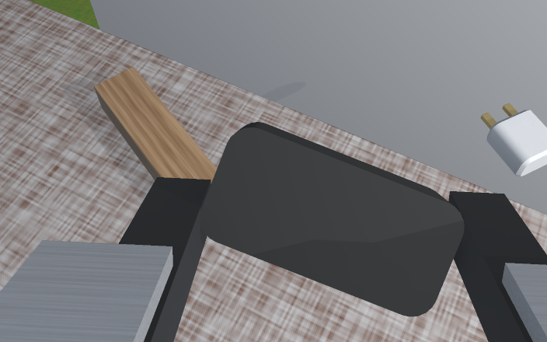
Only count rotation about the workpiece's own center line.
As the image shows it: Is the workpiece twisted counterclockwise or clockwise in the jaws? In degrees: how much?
clockwise, 19°

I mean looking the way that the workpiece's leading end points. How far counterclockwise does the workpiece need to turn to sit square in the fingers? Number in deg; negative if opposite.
19

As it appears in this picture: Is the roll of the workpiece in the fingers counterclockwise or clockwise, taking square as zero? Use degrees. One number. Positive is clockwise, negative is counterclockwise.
19
